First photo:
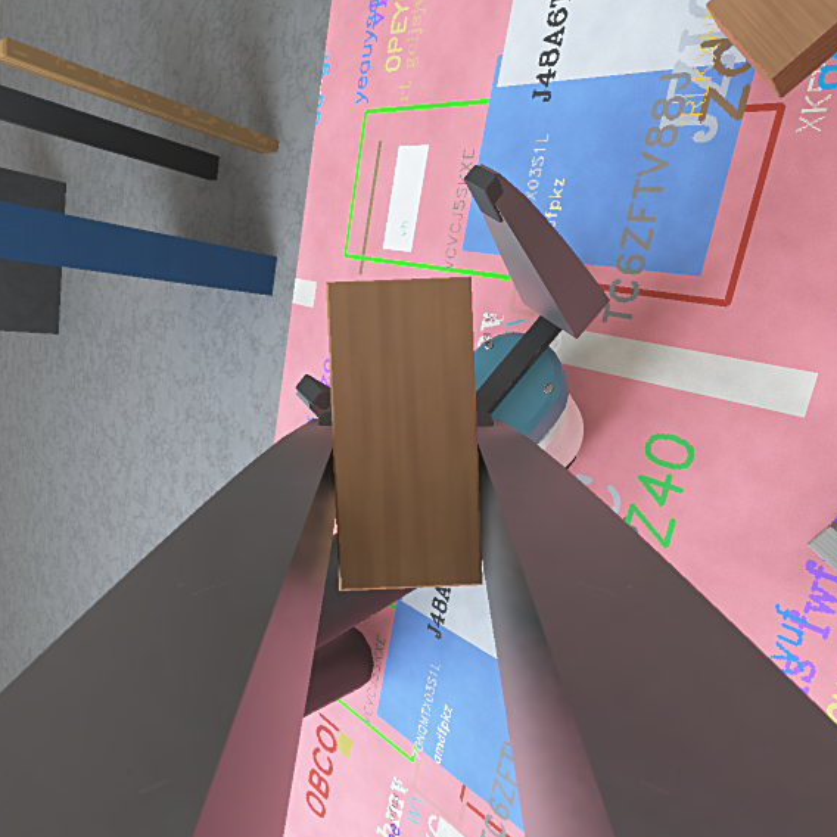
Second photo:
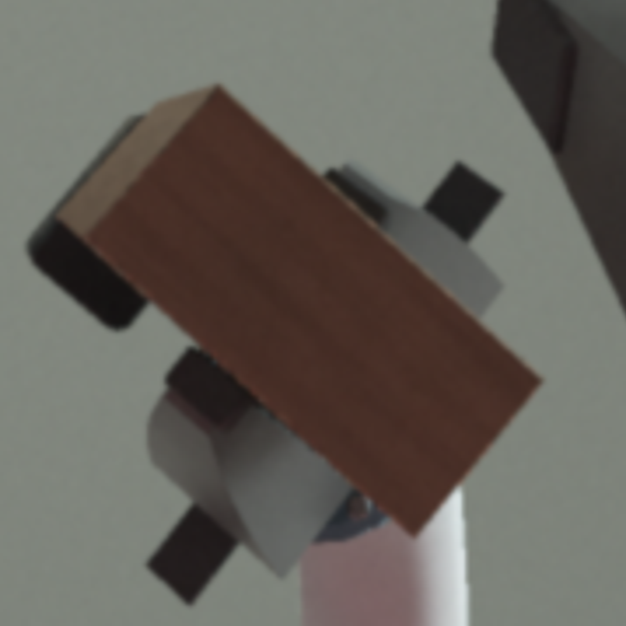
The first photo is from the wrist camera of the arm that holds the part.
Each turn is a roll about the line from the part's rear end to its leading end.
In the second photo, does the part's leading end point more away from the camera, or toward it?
toward
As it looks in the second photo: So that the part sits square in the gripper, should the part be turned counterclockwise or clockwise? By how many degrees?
counterclockwise, 3°
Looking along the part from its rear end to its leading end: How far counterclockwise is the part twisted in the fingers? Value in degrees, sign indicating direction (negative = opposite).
3
